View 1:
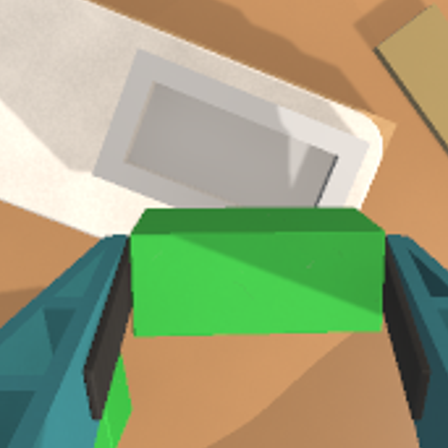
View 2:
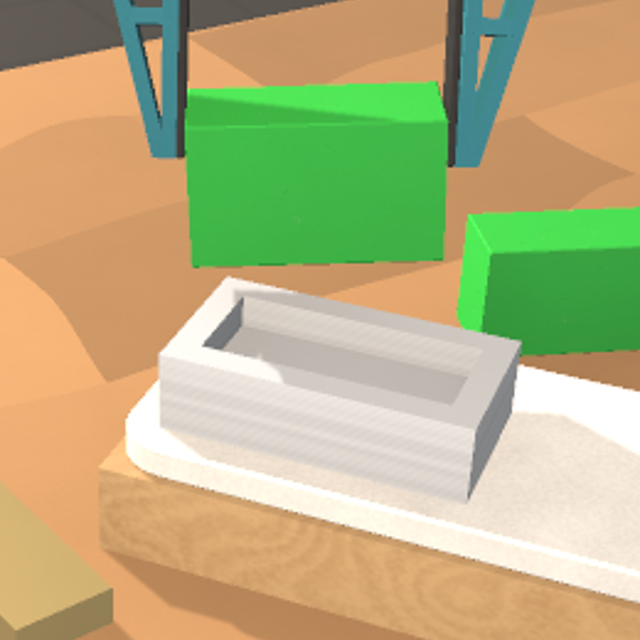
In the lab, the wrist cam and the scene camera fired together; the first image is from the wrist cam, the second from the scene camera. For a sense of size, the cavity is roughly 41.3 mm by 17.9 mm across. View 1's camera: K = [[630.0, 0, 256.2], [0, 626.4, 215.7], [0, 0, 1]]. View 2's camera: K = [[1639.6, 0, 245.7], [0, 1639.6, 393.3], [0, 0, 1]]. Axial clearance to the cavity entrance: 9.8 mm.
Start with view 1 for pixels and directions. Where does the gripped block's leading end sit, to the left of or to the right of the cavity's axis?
right

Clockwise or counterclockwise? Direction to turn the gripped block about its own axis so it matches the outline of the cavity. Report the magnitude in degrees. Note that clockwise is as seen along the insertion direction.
21.9° clockwise

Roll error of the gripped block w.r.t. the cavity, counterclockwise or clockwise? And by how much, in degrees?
21.9° counterclockwise

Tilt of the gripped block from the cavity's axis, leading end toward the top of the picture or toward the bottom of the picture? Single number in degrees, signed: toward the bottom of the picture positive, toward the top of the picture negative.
-1.6

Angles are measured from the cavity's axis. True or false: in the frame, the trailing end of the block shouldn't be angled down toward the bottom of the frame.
True

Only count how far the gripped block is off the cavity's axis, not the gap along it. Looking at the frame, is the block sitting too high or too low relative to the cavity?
Too low

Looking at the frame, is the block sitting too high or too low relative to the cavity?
Too low

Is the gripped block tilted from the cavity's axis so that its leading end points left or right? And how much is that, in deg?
3.5° left

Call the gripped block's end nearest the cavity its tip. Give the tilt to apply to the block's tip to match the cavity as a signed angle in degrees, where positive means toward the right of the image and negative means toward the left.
+3.5°
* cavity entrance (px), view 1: (230, 159)
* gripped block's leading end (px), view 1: (250, 249)
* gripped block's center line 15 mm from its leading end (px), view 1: (255, 269)
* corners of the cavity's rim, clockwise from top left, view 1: (152, 80), (339, 156), (306, 234), (122, 161)
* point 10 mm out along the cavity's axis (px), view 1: (228, 162)
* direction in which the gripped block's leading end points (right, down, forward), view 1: [-0.06, -0.18, 0.98]
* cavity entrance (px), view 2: (342, 347)
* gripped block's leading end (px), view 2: (315, 241)
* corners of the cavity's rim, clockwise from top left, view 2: (243, 295), (483, 349), (452, 405), (201, 346)
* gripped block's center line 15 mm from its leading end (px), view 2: (314, 157)
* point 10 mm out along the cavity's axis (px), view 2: (346, 292)
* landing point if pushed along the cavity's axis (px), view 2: (312, 294)
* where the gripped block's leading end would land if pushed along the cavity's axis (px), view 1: (251, 239)
